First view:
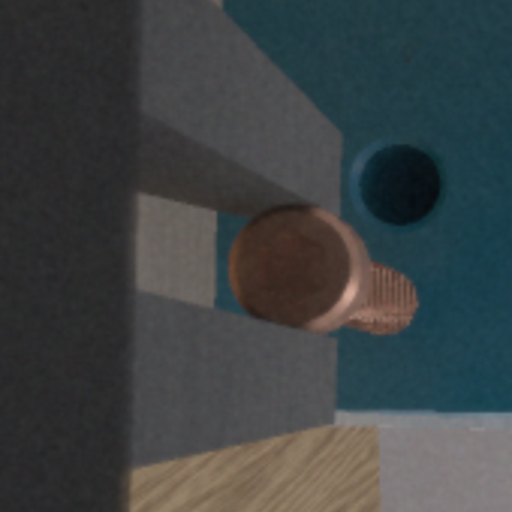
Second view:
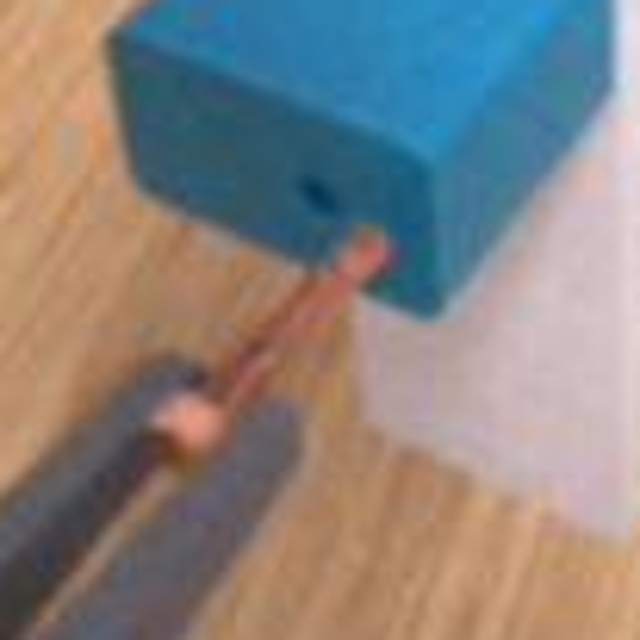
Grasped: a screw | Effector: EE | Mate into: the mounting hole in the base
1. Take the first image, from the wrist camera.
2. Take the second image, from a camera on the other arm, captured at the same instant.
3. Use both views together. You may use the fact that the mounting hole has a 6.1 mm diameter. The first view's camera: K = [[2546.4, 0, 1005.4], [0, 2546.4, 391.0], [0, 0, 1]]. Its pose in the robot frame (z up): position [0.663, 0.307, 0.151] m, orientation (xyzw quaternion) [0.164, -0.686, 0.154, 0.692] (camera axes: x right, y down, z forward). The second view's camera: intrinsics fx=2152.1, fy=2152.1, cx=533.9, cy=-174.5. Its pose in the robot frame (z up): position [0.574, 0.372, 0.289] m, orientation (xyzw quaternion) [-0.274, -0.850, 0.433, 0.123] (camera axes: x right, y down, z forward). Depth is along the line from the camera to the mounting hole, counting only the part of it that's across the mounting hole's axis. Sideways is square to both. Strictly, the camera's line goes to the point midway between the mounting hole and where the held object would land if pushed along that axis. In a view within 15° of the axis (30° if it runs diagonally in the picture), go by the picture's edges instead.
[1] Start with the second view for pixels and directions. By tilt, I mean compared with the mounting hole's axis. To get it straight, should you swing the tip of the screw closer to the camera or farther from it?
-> closer
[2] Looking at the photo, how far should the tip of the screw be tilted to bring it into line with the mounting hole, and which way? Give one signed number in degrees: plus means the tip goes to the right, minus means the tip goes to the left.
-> -3°
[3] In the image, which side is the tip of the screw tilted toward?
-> Right
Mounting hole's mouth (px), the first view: (398, 184)
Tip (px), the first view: (384, 301)
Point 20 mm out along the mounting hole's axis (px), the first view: (327, 153)
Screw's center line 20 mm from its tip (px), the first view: (339, 285)
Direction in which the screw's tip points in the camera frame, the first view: [-0.09, 0.02, 1.00]
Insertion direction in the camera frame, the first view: [-0.01, 0.02, 1.00]
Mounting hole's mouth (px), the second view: (315, 199)
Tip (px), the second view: (371, 238)
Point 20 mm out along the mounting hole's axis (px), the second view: (210, 316)
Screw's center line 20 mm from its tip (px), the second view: (267, 348)
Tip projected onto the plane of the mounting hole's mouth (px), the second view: (378, 229)
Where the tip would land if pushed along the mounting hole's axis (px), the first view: (389, 303)
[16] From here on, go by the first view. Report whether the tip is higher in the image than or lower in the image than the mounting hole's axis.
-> Lower
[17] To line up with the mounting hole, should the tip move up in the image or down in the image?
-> Up
